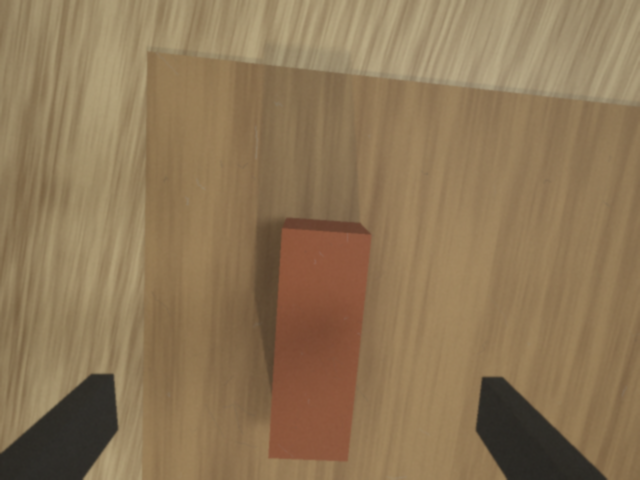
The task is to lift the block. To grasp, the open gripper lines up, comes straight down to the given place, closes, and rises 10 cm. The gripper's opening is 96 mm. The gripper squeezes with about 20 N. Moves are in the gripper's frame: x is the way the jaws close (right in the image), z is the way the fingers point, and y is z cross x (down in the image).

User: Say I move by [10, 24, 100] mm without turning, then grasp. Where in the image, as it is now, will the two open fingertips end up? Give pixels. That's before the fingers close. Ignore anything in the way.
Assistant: [231, 328] and [410, 330]

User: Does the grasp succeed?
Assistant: Yes

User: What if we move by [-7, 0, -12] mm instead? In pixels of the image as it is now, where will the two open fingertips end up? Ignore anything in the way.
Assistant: [60, 435] and [474, 435]

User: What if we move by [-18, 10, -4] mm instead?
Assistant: [37, 447] and [411, 448]
